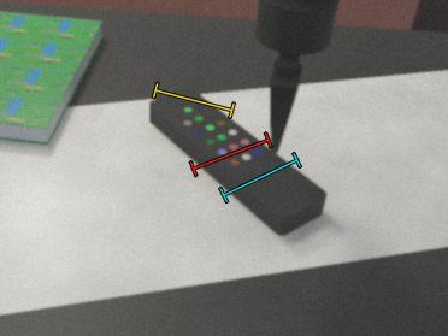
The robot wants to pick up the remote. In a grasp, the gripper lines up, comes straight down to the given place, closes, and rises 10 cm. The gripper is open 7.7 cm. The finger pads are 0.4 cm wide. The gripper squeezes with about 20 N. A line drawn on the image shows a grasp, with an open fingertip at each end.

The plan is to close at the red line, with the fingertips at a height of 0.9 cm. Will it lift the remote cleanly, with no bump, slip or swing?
Yes.
